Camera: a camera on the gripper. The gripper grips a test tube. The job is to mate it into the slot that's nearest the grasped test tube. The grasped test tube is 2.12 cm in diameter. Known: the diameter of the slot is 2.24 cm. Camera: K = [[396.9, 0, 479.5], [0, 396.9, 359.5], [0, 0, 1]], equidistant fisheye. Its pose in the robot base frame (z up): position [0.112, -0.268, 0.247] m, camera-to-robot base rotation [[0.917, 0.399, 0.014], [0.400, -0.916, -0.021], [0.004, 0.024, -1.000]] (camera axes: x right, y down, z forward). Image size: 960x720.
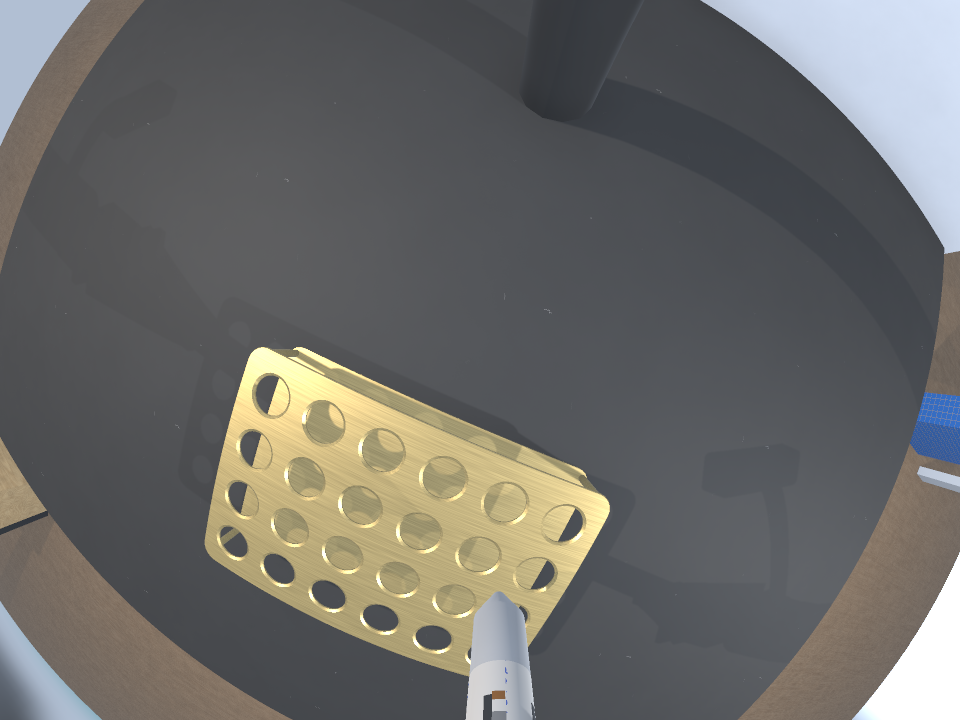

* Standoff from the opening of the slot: 39.1 mm
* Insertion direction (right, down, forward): [0.00, -0.02, 1.00]
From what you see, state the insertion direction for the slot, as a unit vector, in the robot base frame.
[0.00, 0.00, -1.00]
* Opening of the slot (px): (478, 556)
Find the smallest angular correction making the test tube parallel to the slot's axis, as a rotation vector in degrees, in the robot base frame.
[-1, 2, 0]
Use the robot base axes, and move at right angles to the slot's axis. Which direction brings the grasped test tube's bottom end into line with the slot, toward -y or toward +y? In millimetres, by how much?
-y, 4.0 mm
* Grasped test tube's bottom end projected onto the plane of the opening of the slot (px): (495, 555)
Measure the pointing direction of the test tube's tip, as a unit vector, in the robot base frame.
[0.03, 0.02, -1.00]
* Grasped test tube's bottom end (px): (498, 595)
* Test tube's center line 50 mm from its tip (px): (499, 671)
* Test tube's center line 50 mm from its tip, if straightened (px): (504, 670)
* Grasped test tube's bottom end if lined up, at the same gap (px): (478, 596)
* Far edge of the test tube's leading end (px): (498, 600)
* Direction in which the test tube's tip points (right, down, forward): [0.03, -0.03, 1.00]
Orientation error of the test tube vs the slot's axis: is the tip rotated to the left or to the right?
Right
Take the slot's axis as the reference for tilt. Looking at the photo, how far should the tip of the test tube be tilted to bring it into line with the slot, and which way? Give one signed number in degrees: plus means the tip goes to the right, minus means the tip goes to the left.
-2°
